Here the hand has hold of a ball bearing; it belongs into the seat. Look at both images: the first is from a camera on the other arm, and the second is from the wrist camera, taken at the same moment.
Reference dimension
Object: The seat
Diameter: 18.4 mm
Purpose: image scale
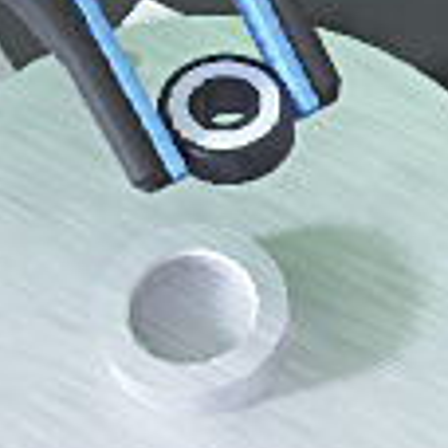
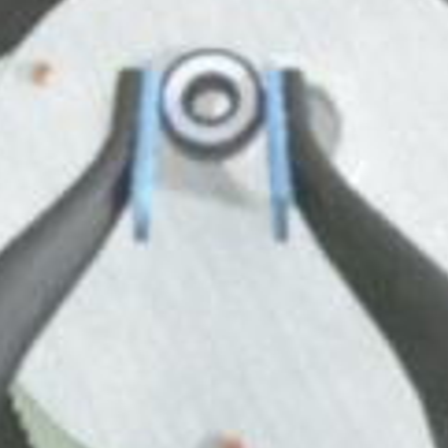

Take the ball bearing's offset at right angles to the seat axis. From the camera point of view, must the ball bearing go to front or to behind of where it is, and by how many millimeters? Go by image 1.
To front, 10.7 mm
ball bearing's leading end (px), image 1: [230, 132]
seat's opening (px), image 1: [190, 306]
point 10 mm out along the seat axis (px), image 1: [179, 271]
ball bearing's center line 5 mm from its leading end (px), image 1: [225, 107]
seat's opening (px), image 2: [291, 124]
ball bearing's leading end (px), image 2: [211, 111]
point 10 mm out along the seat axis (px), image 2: [293, 103]
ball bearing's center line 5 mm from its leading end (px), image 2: [210, 99]
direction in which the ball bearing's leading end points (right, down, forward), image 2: [0.04, 0.48, 0.88]
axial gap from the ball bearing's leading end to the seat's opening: 23.7 mm
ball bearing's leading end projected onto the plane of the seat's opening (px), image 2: [214, 162]
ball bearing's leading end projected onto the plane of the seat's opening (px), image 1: [250, 229]
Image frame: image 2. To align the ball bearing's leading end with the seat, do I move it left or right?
right
